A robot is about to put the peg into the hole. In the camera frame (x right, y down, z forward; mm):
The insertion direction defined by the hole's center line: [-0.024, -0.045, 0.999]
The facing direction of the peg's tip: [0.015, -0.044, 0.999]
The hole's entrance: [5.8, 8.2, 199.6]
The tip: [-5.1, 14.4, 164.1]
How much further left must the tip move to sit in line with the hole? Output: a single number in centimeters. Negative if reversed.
-1.2

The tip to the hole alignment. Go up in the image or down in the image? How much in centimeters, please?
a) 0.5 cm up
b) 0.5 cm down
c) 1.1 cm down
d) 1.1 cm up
a

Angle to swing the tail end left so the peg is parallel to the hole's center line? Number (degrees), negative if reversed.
-2
